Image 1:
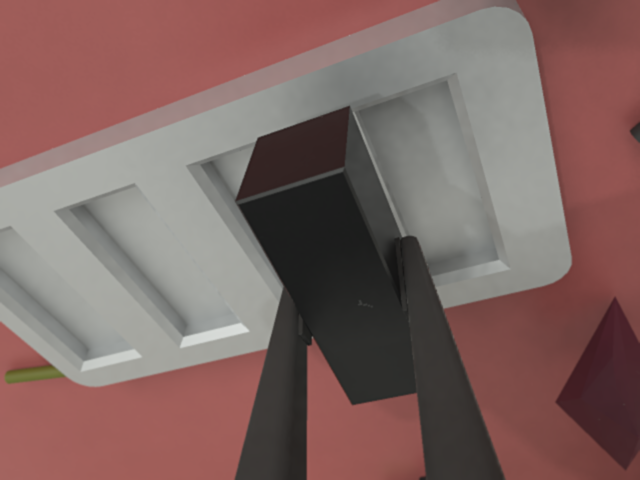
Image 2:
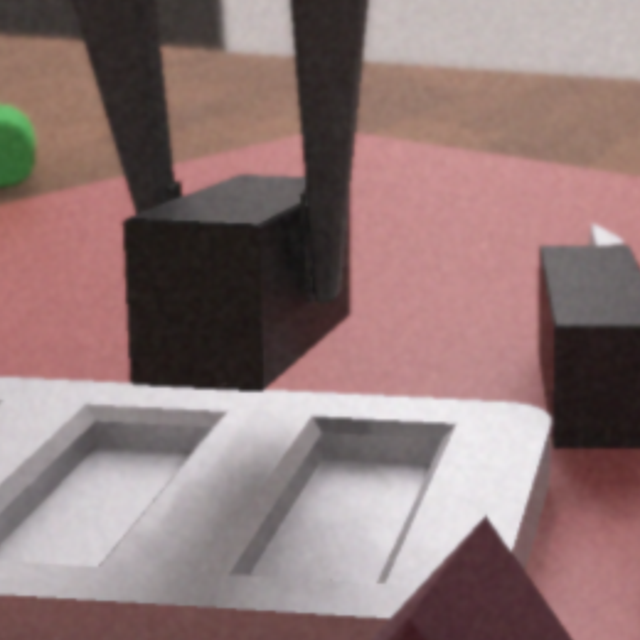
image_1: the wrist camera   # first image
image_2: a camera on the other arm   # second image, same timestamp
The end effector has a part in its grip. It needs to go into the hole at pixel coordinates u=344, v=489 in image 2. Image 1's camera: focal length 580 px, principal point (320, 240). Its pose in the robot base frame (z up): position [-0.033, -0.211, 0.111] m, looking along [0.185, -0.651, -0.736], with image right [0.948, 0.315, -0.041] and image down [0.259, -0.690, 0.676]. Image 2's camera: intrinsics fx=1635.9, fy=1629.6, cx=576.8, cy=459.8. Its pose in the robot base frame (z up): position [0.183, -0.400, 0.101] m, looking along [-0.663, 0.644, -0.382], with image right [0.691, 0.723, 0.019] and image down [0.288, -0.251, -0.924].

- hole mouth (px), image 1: (435, 198)
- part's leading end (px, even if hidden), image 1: (352, 231)
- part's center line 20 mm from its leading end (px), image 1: (349, 301)
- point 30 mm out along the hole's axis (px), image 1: (452, 302)
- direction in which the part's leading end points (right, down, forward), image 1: [0.08, -0.60, 0.80]
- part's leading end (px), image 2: (251, 348)
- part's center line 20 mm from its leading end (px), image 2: (248, 206)
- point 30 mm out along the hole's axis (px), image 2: (335, 280)
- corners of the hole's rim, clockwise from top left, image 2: (320, 420), (442, 426), (372, 575), (223, 566)
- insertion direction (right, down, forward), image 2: [-0.02, 0.92, 0.38]
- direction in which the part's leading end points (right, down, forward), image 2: [-0.03, 0.96, 0.28]
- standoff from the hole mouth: 16.2 mm
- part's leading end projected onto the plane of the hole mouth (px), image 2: (258, 454)
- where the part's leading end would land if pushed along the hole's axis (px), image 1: (352, 181)

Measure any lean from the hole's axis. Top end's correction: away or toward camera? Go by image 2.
toward

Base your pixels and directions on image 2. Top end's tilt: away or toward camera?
away

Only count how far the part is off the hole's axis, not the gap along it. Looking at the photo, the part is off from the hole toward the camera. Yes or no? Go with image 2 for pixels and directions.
No

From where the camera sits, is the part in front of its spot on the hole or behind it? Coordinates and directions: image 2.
behind

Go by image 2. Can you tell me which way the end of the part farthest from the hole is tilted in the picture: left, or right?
Right

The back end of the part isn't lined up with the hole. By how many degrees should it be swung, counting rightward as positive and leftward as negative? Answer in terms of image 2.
-2°

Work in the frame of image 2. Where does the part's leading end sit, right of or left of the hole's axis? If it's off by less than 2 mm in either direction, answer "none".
left

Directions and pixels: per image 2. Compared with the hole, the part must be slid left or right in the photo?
Right

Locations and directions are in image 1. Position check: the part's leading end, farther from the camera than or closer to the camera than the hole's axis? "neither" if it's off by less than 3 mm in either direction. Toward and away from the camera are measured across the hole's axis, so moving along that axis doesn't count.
closer
